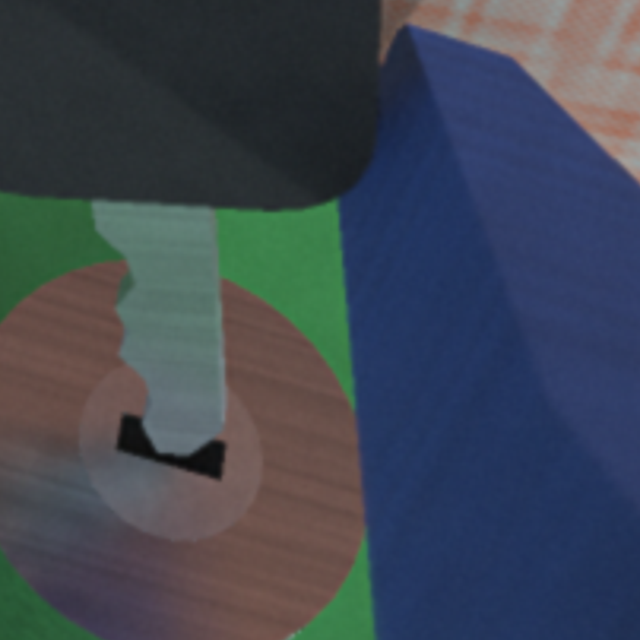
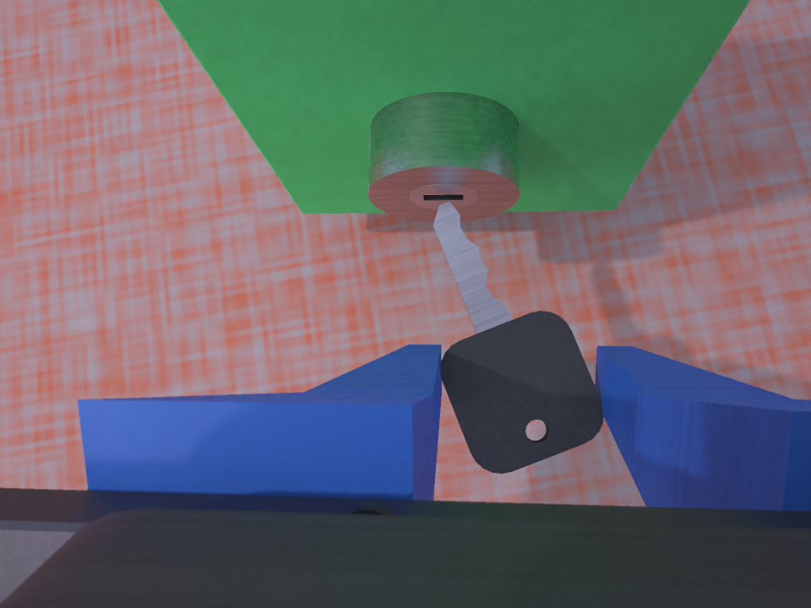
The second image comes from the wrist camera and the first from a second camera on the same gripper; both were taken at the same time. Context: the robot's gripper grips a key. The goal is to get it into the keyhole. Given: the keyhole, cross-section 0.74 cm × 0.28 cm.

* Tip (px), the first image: (175, 439)
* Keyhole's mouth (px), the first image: (171, 446)
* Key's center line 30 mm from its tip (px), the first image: (145, 113)
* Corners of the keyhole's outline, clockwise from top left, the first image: (122, 411), (226, 442), (221, 481), (115, 450)
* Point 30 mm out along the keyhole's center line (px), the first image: (343, 222)
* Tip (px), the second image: (444, 204)
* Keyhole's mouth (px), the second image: (443, 197)
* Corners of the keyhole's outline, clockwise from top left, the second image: (423, 194), (463, 194), (463, 200), (424, 200)
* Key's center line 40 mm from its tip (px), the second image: (527, 407)
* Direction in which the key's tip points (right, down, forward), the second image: [-0.36, -0.93, 0.10]
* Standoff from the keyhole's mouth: 2 mm
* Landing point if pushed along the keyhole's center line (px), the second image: (444, 196)
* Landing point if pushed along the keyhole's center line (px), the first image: (168, 448)
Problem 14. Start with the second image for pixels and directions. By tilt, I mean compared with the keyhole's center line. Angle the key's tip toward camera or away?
away
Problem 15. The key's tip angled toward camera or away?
toward
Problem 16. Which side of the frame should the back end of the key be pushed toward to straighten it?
Left
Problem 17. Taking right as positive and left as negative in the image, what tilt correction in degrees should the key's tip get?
22°
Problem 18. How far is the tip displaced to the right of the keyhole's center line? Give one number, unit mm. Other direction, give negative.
0
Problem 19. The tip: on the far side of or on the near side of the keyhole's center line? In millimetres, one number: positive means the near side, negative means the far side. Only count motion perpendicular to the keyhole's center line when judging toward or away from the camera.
0
